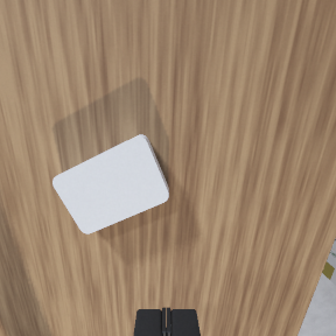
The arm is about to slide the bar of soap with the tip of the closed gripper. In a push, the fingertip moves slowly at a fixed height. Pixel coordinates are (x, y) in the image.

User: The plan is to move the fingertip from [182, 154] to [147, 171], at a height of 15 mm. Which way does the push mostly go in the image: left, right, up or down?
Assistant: left

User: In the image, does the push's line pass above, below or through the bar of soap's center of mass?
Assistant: Through it

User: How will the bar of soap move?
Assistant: It slides along with almost no turn.
